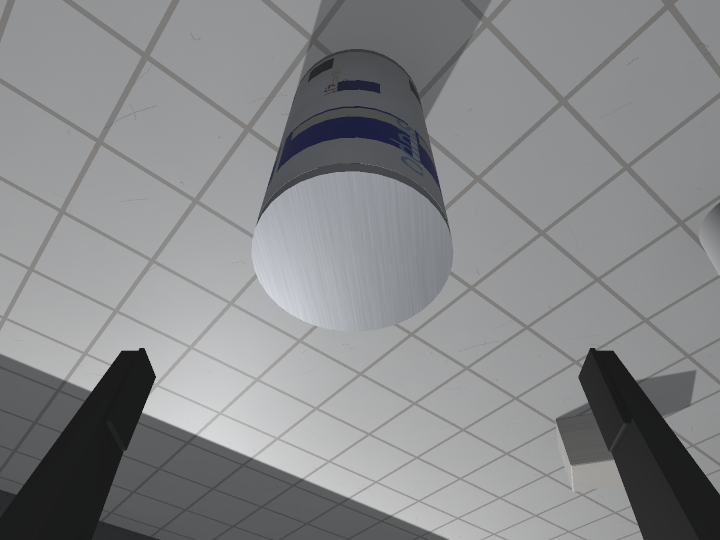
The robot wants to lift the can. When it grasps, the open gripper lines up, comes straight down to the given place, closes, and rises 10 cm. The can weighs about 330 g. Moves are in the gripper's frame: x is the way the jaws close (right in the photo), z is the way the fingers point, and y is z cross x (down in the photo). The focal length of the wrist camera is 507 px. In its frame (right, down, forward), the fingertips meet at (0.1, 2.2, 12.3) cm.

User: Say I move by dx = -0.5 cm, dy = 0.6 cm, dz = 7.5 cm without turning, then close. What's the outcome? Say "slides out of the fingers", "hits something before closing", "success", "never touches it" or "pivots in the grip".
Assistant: success

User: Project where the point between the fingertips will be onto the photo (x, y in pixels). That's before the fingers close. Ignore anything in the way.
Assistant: (352, 215)
